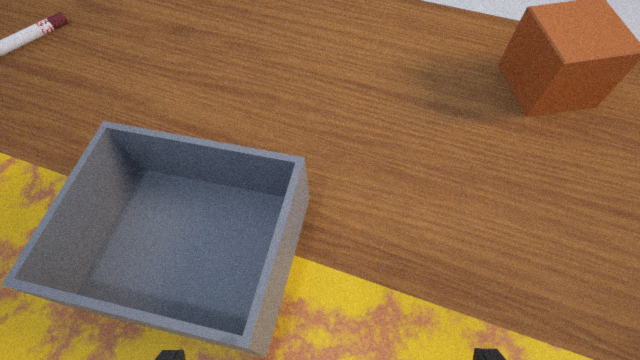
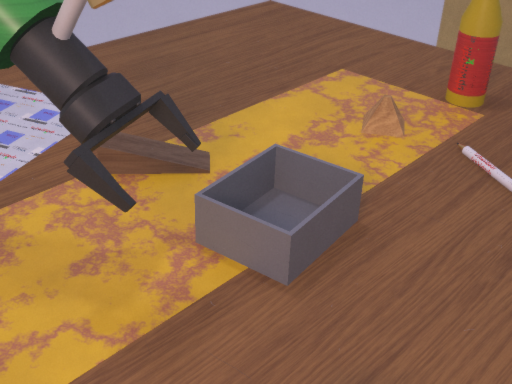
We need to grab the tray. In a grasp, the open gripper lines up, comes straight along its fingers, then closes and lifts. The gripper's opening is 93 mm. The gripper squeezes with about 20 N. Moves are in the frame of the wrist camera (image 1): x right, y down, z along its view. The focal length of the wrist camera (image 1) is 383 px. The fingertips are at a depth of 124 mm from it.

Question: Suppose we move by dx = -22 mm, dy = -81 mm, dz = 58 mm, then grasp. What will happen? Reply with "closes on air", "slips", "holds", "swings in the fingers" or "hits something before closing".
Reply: closes on air
